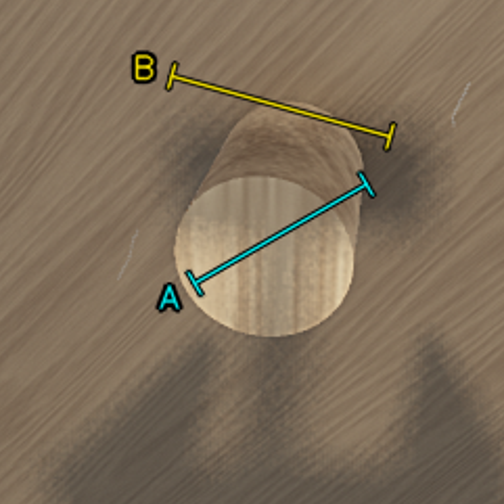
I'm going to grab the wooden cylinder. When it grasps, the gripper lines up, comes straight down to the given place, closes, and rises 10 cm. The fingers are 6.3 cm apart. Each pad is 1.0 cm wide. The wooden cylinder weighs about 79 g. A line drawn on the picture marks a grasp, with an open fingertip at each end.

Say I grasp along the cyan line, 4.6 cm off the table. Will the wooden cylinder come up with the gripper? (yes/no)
yes
